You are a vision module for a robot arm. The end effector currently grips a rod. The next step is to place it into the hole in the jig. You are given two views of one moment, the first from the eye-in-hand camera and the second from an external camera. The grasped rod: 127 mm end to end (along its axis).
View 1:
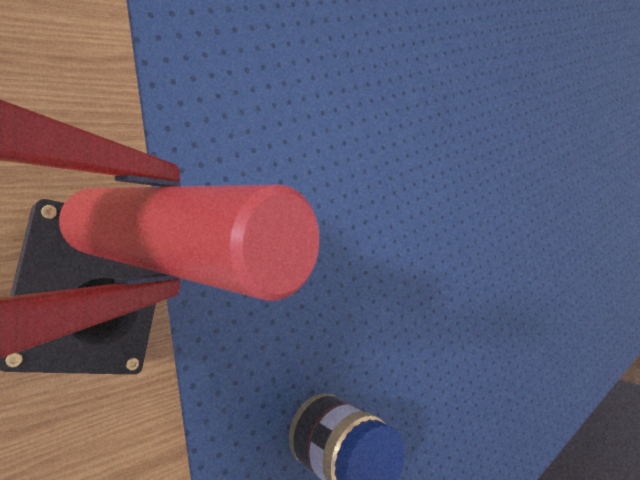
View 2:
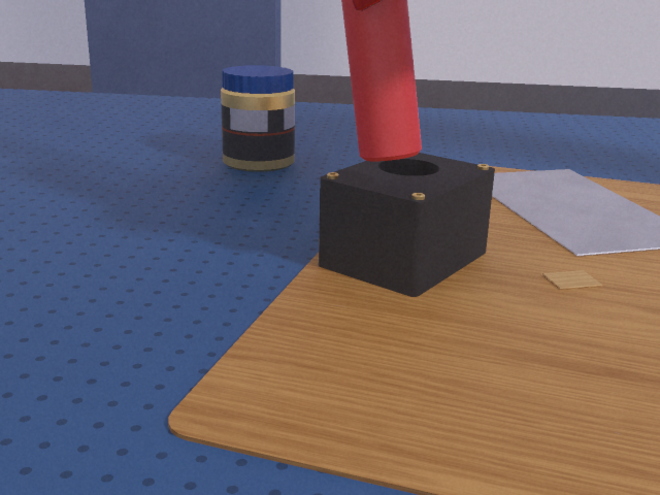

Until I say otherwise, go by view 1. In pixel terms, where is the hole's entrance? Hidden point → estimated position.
(102, 311)
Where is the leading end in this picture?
(94, 220)
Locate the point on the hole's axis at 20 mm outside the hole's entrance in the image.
(110, 318)
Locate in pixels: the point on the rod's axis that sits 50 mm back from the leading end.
(145, 227)
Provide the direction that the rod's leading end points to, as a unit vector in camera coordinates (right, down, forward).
[-0.72, -0.07, 0.69]
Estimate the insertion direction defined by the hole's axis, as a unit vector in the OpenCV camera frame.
[-0.58, -0.02, 0.81]
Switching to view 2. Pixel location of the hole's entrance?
(408, 167)
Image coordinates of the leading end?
(390, 156)
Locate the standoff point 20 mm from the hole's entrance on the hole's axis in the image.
(411, 129)
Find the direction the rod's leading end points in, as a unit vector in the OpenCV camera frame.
[0.12, 0.96, 0.24]
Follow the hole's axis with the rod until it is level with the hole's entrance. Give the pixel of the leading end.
(389, 190)
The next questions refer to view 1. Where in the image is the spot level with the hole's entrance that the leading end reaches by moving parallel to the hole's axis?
(88, 221)
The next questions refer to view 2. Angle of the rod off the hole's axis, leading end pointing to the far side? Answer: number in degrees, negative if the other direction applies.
-7
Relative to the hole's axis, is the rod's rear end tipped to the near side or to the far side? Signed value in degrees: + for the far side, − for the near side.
7
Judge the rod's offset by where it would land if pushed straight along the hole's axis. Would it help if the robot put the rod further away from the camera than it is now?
Yes
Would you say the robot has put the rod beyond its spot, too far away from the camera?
No
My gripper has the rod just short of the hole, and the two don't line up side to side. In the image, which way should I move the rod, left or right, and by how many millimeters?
Right, 9 mm
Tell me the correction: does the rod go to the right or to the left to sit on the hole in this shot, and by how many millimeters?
To the right, 9 millimeters
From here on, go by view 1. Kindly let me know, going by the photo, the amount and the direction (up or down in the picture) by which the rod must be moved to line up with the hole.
Down, 43 mm
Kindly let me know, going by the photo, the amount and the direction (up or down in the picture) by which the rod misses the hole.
Up, 43 mm
